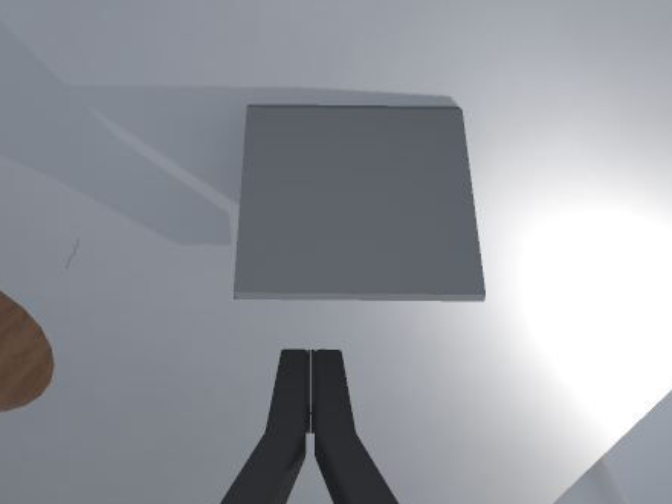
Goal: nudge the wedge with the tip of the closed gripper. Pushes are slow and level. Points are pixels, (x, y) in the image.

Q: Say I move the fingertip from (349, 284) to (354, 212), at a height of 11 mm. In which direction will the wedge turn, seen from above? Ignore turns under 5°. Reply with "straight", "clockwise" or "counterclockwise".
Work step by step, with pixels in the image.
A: In the image, it goes mostly up.
The center of mass is at (353, 201). Projected to the push's height, it's at (352, 196).
The push's line passes through the center of mass.
Pushing up, through the center of mass, slides it with almost no turn.
Answer: straight
